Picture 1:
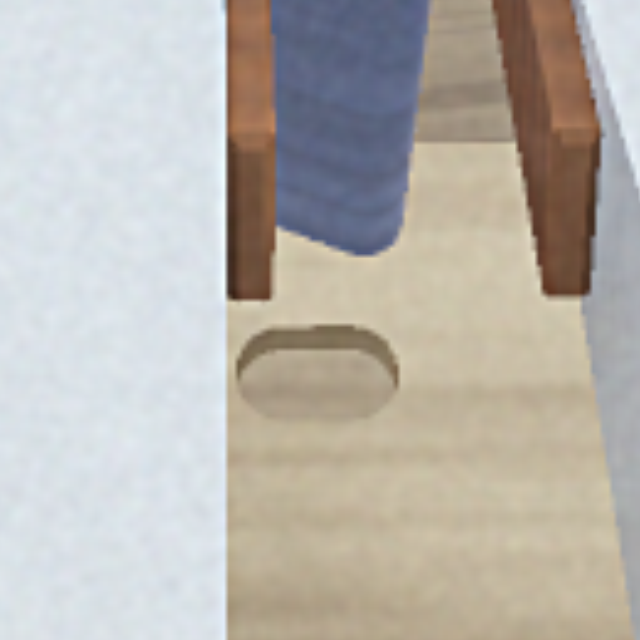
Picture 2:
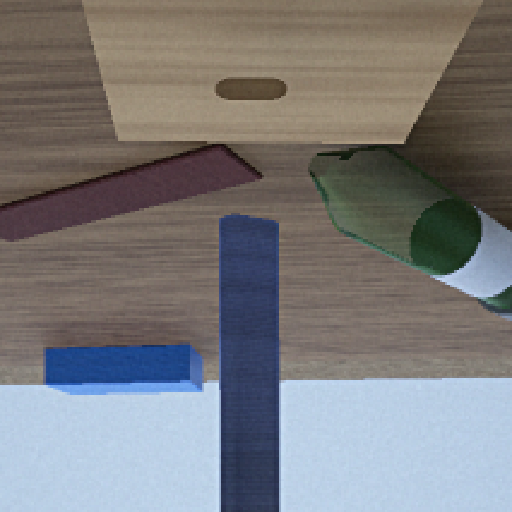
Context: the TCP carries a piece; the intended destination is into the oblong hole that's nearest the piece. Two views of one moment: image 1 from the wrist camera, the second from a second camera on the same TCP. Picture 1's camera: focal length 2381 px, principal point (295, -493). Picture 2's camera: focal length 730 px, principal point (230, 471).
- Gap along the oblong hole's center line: 17 mm
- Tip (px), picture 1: (328, 204)
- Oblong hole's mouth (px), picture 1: (317, 372)
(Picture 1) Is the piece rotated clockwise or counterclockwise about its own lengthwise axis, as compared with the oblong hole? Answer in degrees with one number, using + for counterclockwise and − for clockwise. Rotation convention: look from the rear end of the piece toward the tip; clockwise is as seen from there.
-21.9
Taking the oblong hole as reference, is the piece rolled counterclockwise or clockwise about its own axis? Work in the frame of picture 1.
Clockwise
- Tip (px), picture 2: (249, 222)
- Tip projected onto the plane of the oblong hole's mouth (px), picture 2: (248, 100)
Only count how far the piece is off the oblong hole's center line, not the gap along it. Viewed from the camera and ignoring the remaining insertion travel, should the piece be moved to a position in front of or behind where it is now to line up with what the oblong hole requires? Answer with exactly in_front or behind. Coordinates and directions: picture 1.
in_front
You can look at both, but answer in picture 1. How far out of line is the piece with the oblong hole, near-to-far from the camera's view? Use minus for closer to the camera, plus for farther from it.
+3 mm
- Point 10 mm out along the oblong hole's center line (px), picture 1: (322, 302)
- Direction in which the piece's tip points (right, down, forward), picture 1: [-0.02, 0.66, 0.75]
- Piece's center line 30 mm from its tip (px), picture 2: (250, 445)
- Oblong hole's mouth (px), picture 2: (251, 89)
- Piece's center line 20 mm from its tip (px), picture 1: (340, 20)
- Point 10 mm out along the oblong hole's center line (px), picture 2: (251, 164)
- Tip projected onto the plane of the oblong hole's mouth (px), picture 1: (319, 328)
